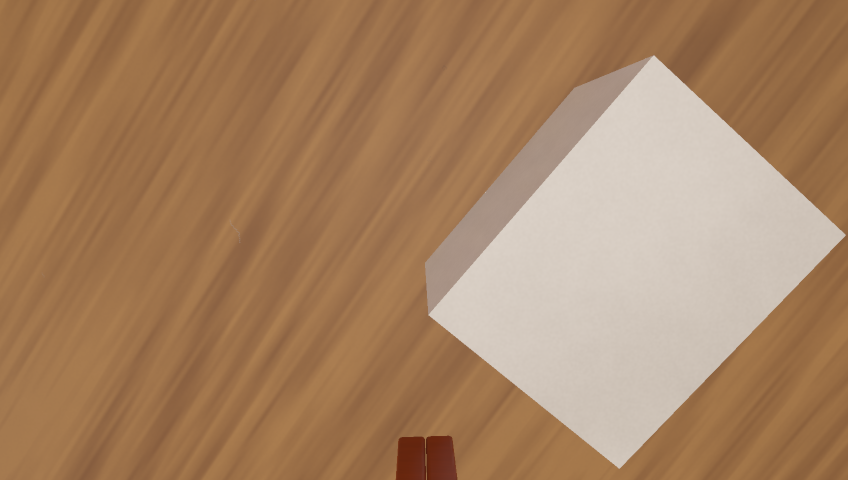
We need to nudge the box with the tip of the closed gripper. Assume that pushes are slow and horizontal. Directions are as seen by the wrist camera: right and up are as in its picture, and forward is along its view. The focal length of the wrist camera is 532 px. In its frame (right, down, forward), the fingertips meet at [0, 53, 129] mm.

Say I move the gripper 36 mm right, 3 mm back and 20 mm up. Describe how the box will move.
It slides, and turns counterclockwise by about 15° (seen from above).

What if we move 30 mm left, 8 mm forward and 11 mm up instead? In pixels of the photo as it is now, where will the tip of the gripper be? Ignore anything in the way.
[308, 405]

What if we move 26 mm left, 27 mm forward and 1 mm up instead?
[336, 415]
